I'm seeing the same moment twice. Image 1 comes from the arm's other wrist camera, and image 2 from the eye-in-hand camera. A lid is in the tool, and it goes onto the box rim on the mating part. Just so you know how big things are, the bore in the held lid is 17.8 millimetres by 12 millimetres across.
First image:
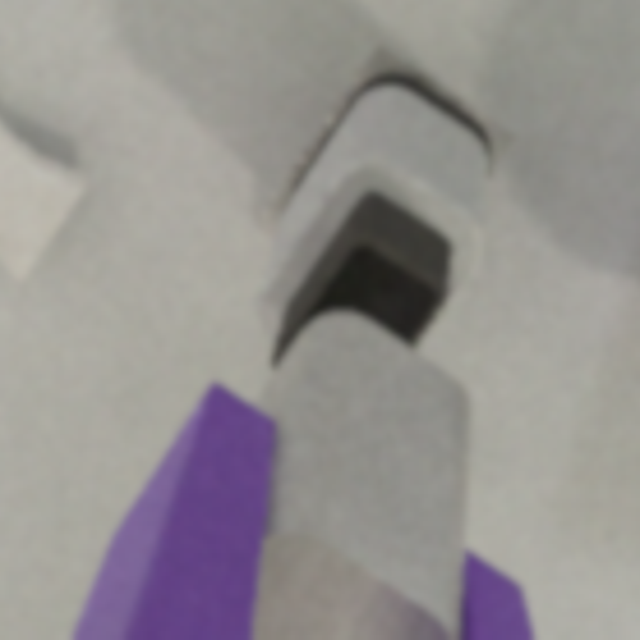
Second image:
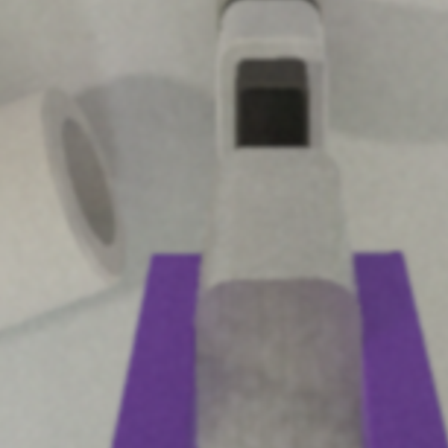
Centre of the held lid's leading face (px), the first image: (337, 452)
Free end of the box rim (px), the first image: (358, 327)
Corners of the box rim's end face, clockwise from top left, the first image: (358, 225), (455, 289), (358, 429), (263, 365)
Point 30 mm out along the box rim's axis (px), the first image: (322, 510)
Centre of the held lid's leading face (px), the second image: (276, 231)
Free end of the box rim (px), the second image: (272, 136)
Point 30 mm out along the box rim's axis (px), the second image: (273, 239)
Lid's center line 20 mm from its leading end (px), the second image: (278, 322)
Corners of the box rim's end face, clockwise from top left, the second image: (233, 81), (309, 80), (311, 191), (235, 192)
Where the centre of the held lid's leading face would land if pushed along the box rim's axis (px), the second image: (275, 148)
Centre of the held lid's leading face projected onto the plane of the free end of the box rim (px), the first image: (365, 310)
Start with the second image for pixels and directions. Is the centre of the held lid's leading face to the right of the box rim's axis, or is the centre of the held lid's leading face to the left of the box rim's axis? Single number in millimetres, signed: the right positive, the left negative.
+0.4
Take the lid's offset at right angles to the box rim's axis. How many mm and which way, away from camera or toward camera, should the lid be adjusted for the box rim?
1.8 mm toward the camera.
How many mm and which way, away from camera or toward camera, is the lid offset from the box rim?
1.8 mm away from the camera.
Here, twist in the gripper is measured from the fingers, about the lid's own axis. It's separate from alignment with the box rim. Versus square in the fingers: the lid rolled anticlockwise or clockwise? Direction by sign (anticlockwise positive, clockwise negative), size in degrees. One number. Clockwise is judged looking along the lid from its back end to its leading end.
0
